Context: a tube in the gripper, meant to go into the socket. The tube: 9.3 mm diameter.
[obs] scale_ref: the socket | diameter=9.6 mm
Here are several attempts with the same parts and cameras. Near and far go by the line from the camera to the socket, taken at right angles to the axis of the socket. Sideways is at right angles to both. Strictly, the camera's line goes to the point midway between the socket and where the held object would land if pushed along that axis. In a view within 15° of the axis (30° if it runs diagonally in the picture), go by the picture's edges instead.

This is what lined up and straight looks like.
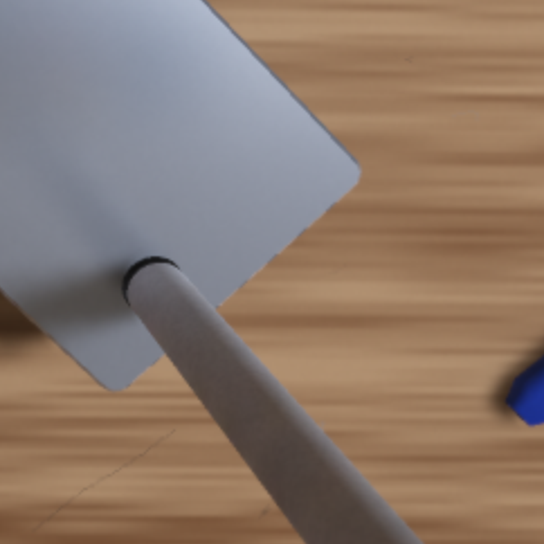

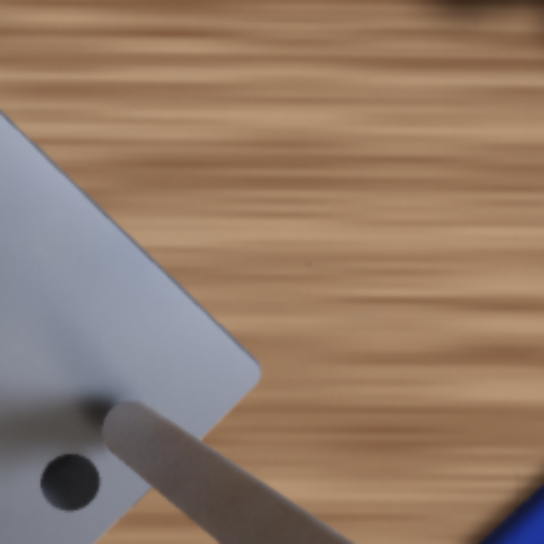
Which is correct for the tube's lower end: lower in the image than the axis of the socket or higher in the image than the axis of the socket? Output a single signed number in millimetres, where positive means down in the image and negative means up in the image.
-10.6
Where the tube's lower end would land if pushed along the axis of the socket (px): (120, 417)
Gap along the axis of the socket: 5.8 mm

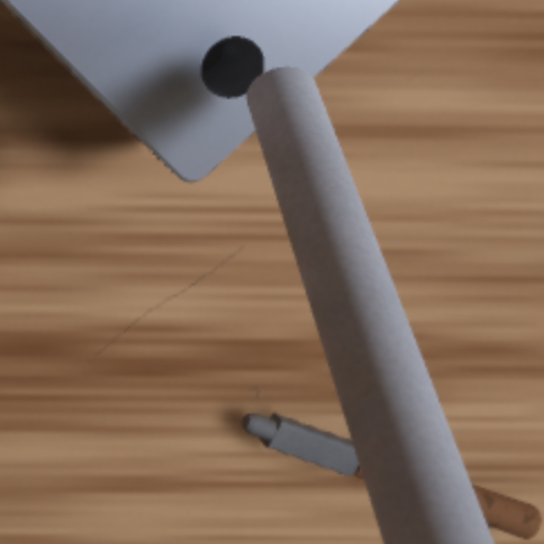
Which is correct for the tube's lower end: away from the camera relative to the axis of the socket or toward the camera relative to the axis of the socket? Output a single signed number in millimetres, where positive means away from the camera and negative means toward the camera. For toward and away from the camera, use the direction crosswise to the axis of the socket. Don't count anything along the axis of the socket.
2.0
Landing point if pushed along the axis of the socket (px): (244, 72)
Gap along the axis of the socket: 13.3 mm

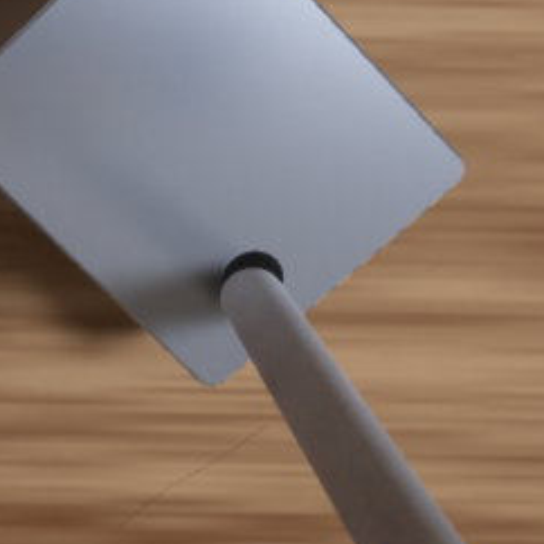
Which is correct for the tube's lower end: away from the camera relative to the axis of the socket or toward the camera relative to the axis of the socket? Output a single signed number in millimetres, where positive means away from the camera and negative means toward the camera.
0.2
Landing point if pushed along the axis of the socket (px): (244, 288)
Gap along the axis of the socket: 3.2 mm

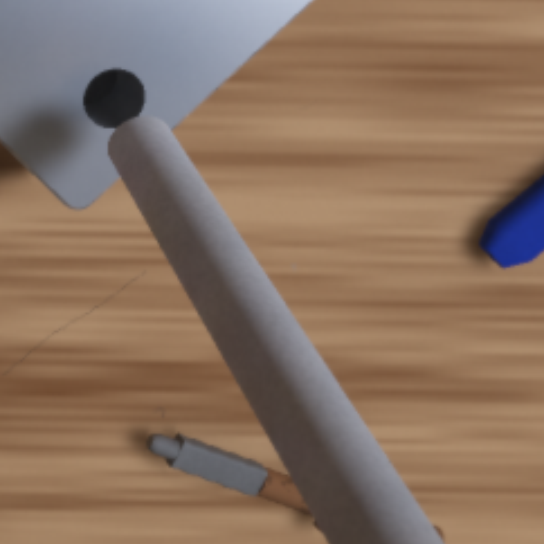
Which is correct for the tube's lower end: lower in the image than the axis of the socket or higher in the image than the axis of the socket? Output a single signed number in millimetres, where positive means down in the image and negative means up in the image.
2.9
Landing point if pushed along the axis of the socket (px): (112, 117)
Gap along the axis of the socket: 14.6 mm

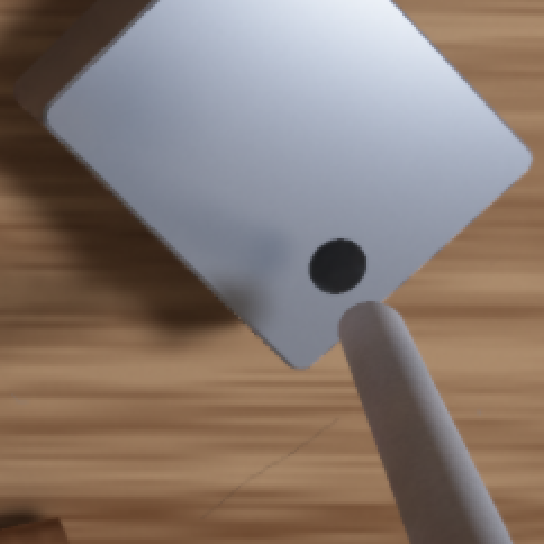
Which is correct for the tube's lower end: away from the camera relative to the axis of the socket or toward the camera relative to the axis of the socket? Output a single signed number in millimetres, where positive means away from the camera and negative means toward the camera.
-0.4
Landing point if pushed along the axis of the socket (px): (316, 289)
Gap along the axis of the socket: 18.6 mm

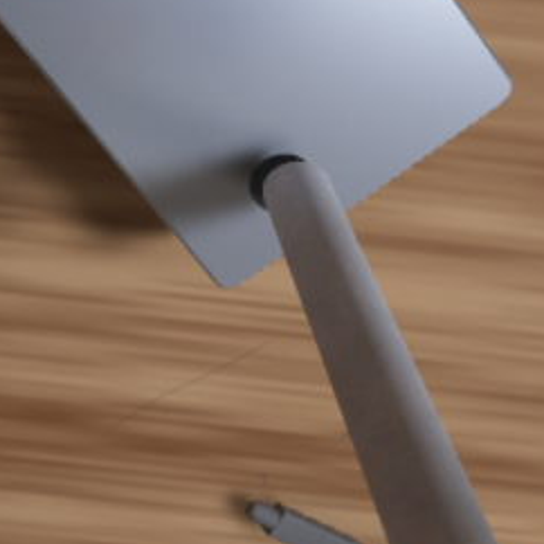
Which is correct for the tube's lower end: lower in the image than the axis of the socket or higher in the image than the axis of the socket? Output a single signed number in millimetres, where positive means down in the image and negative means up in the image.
-1.3
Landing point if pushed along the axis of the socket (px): (281, 175)
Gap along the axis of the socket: 5.8 mm

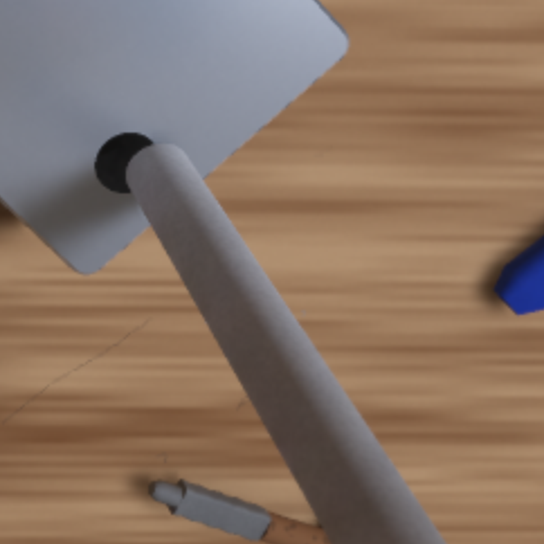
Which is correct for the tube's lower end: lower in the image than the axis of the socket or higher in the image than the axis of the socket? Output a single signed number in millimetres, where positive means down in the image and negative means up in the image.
0.9
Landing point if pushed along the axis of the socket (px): (155, 168)
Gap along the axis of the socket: 0.9 mm
